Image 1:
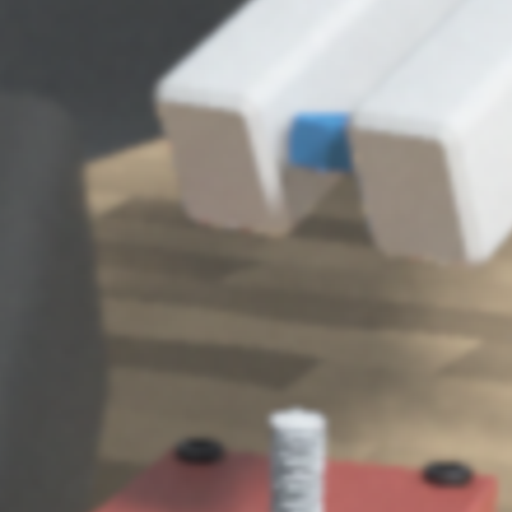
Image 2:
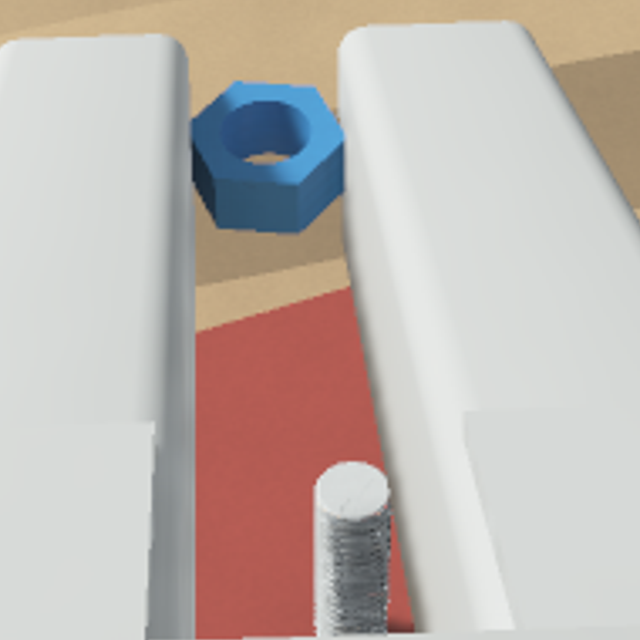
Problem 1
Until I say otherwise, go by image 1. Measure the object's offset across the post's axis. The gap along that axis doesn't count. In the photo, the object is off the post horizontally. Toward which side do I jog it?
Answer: The left side
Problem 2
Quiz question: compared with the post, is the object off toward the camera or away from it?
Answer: Toward it
